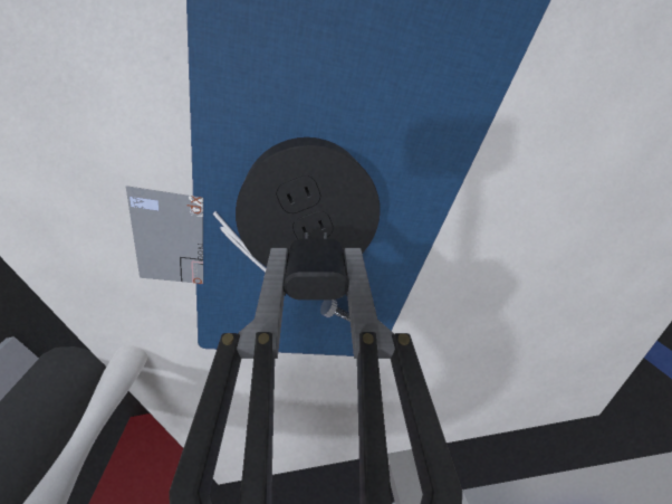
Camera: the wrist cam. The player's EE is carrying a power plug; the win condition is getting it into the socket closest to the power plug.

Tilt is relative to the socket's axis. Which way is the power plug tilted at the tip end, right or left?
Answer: Right
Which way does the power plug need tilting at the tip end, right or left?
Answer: Left
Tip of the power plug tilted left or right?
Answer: Right
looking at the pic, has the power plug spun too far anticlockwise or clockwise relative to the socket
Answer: clockwise
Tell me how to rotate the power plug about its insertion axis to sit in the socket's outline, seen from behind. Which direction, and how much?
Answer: Counterclockwise, 21 degrees
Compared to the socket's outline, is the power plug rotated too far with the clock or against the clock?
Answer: with
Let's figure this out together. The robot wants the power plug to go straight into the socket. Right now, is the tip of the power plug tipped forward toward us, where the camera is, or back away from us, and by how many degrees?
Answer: Back away from us, 3 degrees.
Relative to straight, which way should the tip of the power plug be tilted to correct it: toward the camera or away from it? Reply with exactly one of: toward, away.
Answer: toward
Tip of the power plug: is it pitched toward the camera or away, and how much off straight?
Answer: Away, 3°
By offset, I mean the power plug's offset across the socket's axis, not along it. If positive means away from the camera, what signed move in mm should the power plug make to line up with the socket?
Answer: -1.4 mm
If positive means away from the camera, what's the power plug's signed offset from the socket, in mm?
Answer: +1.4 mm
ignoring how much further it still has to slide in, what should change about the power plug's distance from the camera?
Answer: make it closer
